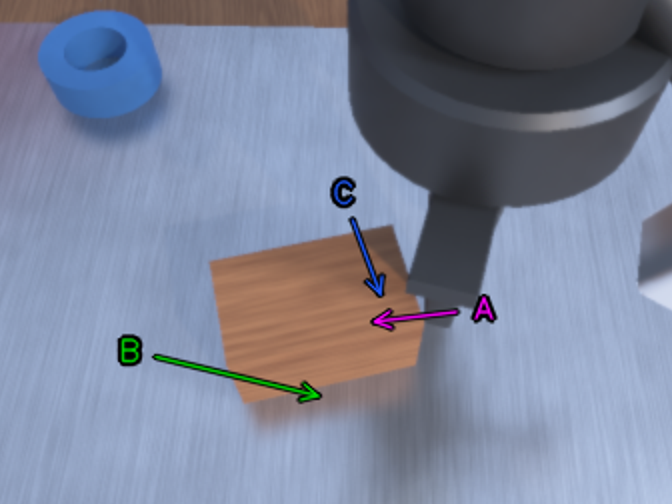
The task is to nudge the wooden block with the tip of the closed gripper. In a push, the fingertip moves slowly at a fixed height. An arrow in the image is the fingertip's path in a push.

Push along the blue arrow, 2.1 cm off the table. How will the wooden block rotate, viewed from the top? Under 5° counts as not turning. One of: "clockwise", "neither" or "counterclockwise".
clockwise
